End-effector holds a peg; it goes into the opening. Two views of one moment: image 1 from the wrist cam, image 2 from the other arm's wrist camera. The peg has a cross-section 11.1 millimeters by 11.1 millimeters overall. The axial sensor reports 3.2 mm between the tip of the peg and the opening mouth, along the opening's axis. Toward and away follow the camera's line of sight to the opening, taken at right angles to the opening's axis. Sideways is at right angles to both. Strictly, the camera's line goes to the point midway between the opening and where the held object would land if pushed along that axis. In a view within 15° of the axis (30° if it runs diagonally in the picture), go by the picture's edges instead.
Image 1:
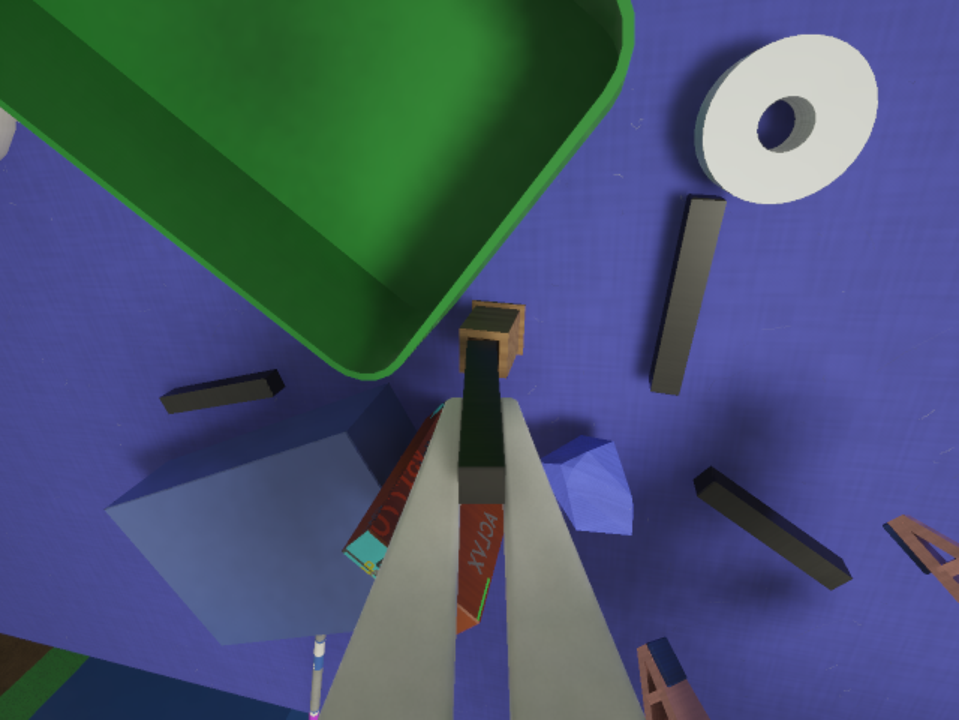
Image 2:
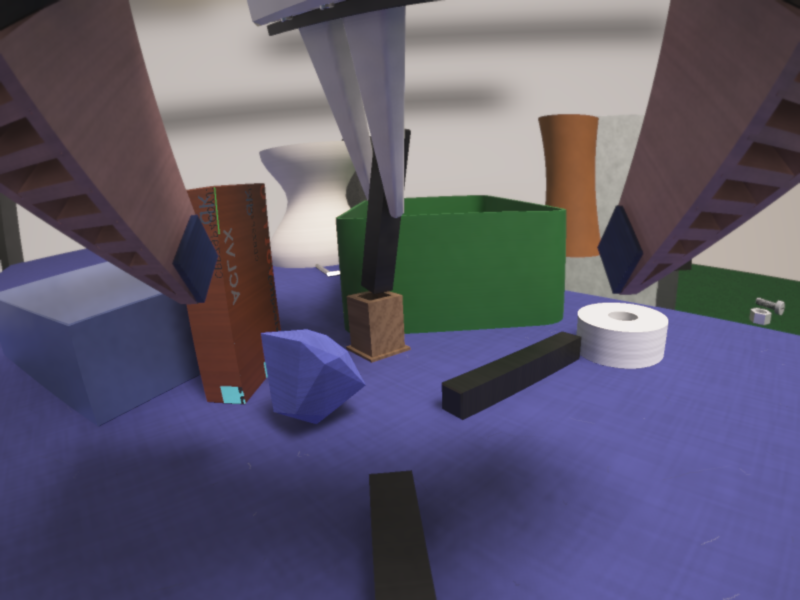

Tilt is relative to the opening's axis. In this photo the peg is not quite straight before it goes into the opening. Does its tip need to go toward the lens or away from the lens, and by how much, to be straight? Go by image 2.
Toward the lens, 11°
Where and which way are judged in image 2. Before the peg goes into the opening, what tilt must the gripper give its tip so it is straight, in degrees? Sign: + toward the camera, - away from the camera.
+11°
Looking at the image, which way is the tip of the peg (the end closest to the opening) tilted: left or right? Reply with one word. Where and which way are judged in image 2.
left
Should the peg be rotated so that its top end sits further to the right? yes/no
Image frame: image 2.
no
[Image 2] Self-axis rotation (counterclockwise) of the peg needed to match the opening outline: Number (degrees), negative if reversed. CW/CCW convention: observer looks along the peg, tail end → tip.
-1
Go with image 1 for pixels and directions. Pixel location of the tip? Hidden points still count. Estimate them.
[481, 353]
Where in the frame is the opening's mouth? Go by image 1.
[483, 353]
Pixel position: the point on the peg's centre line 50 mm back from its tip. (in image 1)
[481, 424]
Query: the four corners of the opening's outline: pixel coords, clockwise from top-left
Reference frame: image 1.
[467, 337], [499, 340], [498, 369], [467, 365]
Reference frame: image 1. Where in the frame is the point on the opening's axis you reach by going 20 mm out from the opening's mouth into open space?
[469, 377]
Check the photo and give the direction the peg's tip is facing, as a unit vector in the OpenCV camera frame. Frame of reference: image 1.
[0.00, -0.41, 0.91]
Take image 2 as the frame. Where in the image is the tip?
[376, 288]
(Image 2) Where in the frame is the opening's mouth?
[374, 295]
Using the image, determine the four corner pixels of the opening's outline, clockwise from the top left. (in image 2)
[356, 295], [377, 291], [392, 295], [370, 300]
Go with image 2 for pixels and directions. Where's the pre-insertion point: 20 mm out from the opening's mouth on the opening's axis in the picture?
[371, 254]
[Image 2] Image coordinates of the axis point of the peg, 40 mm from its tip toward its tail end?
[384, 208]
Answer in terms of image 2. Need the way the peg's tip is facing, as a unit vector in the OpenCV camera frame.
[-0.11, 0.90, 0.43]
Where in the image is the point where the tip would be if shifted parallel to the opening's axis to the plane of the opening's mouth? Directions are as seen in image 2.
[377, 294]
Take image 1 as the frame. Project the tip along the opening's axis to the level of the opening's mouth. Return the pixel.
[483, 349]
